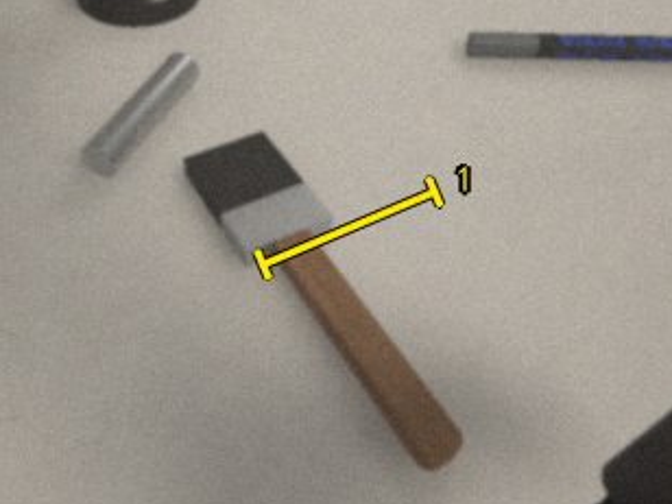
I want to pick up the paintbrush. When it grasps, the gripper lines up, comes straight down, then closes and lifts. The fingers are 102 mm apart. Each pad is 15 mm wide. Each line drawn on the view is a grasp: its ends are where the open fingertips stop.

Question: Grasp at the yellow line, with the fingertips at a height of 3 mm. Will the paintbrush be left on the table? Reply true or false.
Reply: true
